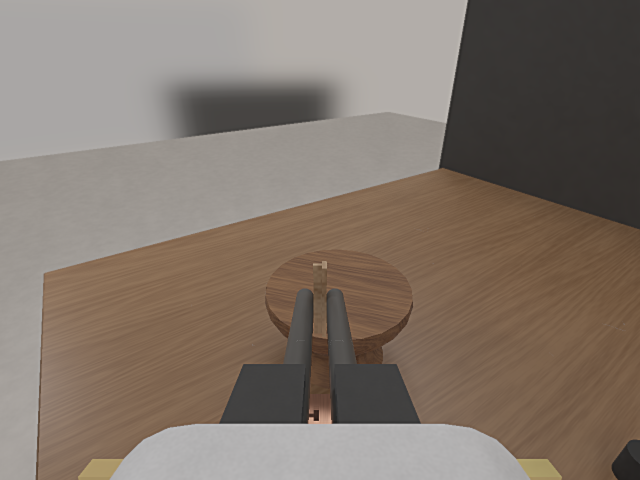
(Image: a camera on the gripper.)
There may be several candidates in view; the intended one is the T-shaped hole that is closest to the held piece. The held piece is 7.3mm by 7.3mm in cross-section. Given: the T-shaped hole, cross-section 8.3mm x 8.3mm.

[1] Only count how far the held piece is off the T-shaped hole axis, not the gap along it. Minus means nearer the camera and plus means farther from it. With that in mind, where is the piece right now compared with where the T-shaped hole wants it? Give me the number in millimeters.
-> +2 mm
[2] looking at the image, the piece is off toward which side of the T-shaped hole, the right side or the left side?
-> the right side
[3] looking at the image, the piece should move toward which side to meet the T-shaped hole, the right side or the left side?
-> the left side
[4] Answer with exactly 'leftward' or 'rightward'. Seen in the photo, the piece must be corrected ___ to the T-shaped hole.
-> leftward
